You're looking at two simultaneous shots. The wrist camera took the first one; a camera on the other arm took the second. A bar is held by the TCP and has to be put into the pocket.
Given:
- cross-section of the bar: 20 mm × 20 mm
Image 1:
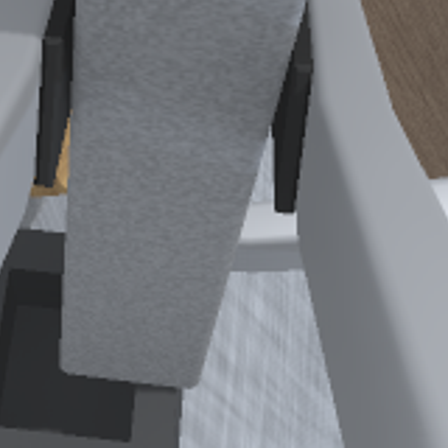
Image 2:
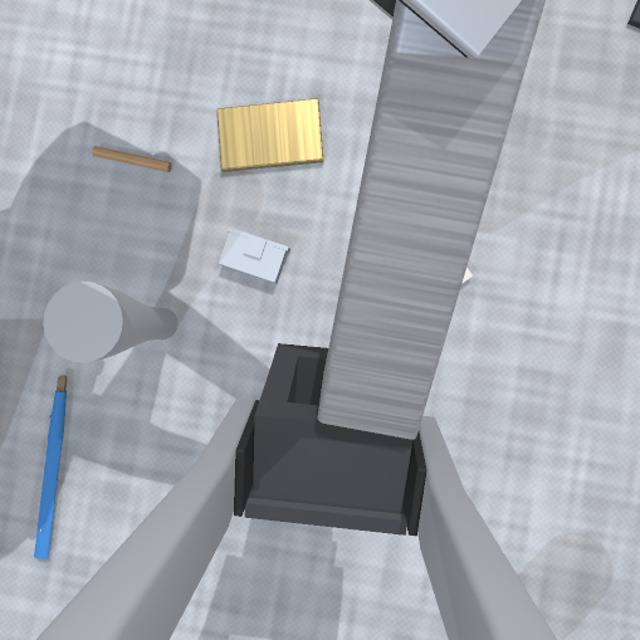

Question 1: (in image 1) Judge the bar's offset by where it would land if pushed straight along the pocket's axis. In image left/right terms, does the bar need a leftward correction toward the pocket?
Yes

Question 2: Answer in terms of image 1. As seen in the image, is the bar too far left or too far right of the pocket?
Too far right

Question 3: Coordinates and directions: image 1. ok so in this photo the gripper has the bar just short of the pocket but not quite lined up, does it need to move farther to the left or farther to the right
farther to the left

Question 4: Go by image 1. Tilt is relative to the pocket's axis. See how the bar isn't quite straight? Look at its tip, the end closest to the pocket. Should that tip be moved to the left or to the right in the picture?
Right

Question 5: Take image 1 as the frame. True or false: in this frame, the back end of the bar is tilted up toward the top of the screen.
True

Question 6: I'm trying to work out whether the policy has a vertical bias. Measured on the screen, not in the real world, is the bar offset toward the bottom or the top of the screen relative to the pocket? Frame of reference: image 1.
Top

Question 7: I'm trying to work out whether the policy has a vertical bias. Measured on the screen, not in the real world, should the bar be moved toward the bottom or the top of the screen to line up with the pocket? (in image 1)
Bottom
